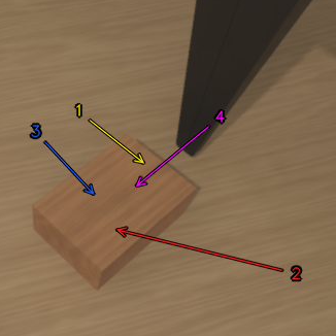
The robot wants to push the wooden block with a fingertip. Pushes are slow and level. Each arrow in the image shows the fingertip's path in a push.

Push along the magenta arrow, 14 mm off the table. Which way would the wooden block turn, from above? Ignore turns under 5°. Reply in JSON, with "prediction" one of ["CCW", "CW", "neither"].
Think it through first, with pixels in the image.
The push goes from (208, 126) to (136, 185).
In the image, it goes mostly left.
The center of mass is at (112, 209). Projected to the push's height, it's at (113, 202).
The push's line passes through the center of mass.
Pushing left, through the center of mass, slides it with almost no turn.
Answer: {"prediction": "neither"}
